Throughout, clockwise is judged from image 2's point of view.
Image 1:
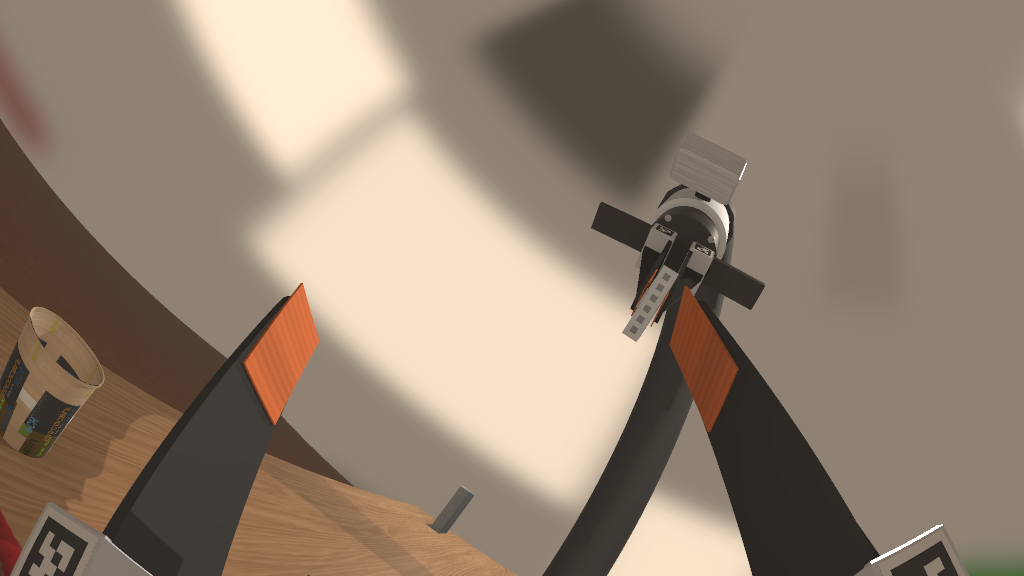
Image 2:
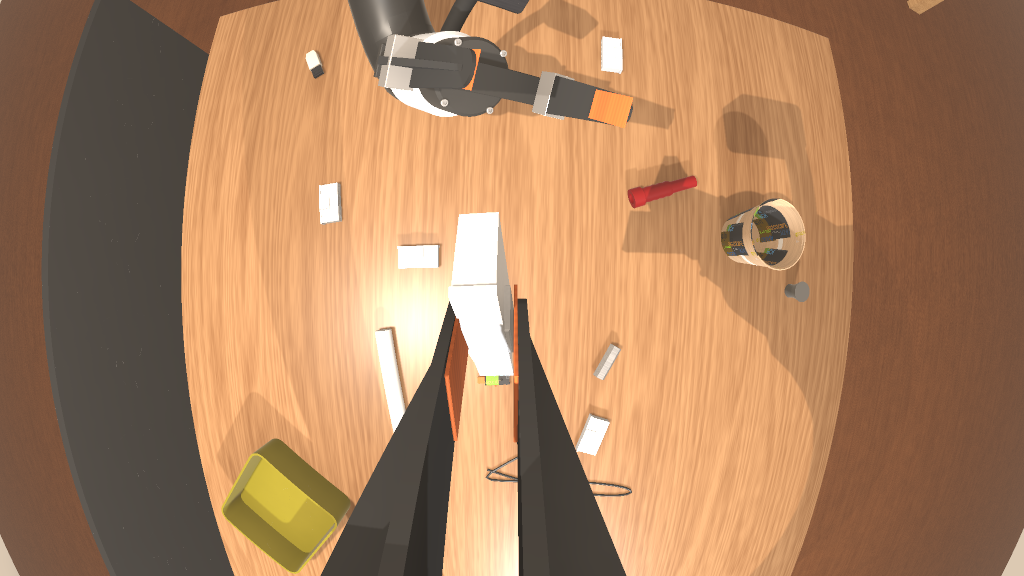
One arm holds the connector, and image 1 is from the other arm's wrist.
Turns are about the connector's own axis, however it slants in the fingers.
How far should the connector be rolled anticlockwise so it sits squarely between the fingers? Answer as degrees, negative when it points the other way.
-4.8
